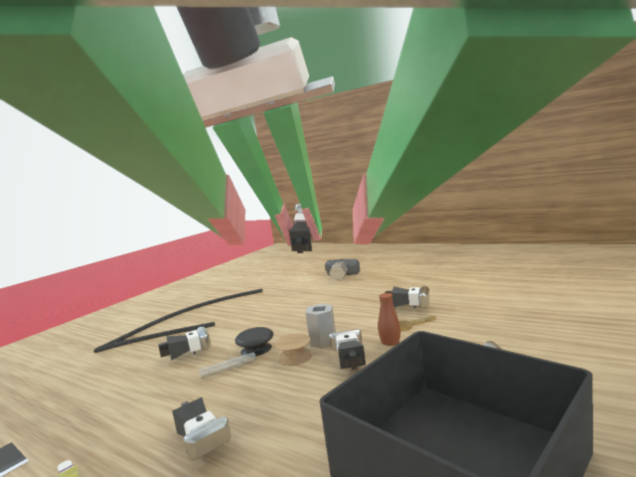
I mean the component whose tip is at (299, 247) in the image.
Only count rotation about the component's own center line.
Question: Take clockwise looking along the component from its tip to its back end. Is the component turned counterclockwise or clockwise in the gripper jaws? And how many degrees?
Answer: 12° clockwise

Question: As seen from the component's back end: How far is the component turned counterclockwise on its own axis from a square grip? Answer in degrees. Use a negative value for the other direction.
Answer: 12
